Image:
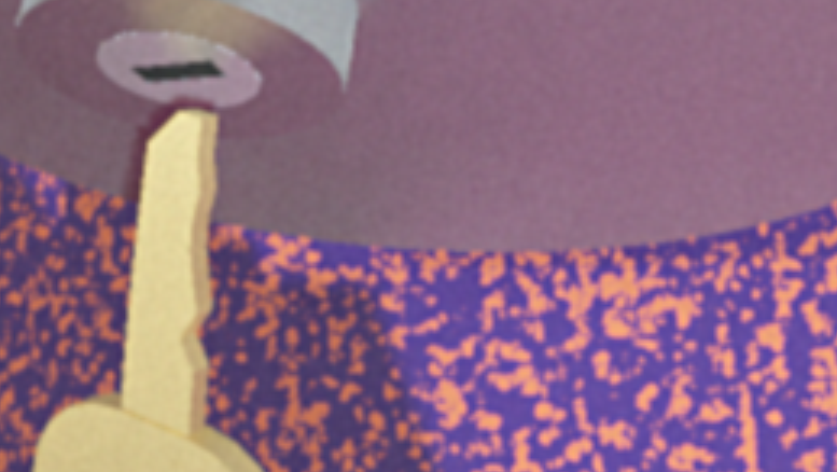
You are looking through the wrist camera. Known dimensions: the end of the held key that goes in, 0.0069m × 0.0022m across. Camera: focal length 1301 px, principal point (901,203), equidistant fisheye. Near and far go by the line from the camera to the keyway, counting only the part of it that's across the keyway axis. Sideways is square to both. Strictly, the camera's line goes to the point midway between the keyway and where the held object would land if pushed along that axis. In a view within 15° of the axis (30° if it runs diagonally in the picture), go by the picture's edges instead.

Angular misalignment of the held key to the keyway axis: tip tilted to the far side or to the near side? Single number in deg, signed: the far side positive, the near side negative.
-33
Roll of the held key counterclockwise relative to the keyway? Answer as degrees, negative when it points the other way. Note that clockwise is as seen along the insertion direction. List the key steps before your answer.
Across its tip, its midline runs from (187,110) to (209,117)
Matched to the keyway, that would run from (187,110) to (209,117)
So it's rolled about 0°
Answer: 0
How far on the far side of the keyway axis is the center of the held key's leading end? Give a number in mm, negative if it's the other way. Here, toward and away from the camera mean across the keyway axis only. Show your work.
Tip at (198,113), keyway at (178,71)
Gap along the axis ≈ 2.7 mm
Pushed straight in, it lands at (204,81)
Its miss has a component of 4.4 px to the far side
Scale that way ≈ 5.26 px/mm
Offset = 4.4 / 5.26 = 0.8 mm
Answer: 0.8
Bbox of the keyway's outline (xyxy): [128, 59, 228, 82]
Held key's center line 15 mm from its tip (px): (173,304)
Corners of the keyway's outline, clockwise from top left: (128,66), (210,59), (228,76), (147,82)
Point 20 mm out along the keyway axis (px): (135,336)
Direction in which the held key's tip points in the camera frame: [0.26, -0.95, -0.16]
